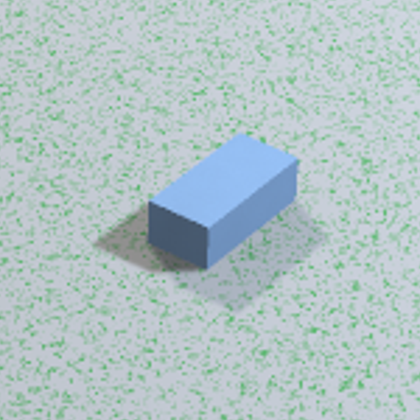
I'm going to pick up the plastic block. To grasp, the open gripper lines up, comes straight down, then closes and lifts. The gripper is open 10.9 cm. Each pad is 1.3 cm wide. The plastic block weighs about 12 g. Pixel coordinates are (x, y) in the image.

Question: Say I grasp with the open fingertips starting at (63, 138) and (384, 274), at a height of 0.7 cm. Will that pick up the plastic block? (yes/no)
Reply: yes
